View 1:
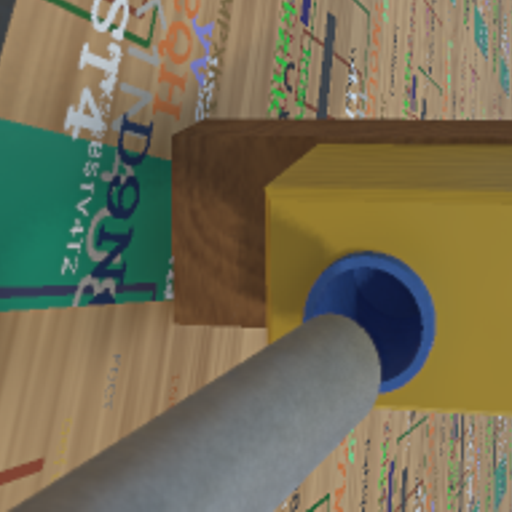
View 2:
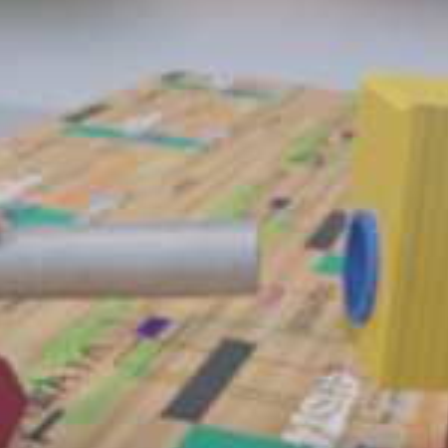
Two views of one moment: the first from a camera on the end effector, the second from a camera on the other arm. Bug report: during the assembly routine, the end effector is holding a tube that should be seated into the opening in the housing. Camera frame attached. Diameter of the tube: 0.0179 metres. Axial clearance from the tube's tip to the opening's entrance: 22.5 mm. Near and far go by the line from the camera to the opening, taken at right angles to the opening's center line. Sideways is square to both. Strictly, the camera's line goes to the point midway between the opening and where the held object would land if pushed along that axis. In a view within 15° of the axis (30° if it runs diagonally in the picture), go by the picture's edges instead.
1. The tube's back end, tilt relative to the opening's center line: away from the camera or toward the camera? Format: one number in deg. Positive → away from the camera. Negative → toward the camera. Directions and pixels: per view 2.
11
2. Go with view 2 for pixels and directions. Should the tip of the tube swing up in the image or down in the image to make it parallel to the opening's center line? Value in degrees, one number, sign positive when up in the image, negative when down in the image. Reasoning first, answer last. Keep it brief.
Tip at [257, 258]
50 mm back along its center line: [45, 262]
If it were straight, that would be at [41, 248]
The difference has a component of 13.5 px down in the image
At about 4.3 px/mm, that's 13.5 / 4.3 = 3.1 mm
Its back end leans asin(3.1 / 50) = 4° that way, so its tip points up in the image
Answer: -4
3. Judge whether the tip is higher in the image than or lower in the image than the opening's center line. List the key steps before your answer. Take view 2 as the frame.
Tip at [257, 258], opening at [354, 266]
Gap along the axis ≈ 22.5 mm
Pushed straight in, it lands at [352, 262]
Its miss has a component of 4.1 px up in the image
Scale that way ≈ 4.34 px/mm
Offset = 4.1 / 4.34 = 0.9 mm
Answer: higher
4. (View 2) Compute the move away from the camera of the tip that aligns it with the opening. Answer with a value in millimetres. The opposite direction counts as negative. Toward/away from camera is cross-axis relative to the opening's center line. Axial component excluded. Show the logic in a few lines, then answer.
View 2: tip at [257, 258], opening at [354, 266]
View 1: tip at [331, 371], opening at [367, 324]
Let g be the gap along the axis, d the offset away from view 2's camera, and s the offset downward in view 2
s ≈ -1.0 mm
In view 2 it looks 22.5 mm out along the axis: 0.97 g + 0.24 d = 22.5
In view 1 it looks -1.4 mm across the axis (right is positive): -0.75 d - 0.67 s = -1.4
Solving: g = 22.5 mm, d = 2.8 mm
Answer: -2.8
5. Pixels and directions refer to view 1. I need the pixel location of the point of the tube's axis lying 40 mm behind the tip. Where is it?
[192, 484]
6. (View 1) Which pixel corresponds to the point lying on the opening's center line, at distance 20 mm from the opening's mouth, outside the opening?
[335, 381]
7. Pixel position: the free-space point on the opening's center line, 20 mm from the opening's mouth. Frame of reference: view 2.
[270, 262]
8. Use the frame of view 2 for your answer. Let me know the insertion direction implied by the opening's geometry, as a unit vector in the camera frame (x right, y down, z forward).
[1.00, 0.04, -0.08]
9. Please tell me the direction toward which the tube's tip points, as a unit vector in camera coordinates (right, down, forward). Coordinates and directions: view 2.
[0.96, -0.02, -0.28]
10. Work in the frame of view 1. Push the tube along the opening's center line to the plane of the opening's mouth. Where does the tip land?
[367, 309]
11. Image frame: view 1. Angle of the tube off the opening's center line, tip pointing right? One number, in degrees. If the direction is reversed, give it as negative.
11
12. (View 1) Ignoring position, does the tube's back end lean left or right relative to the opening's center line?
left
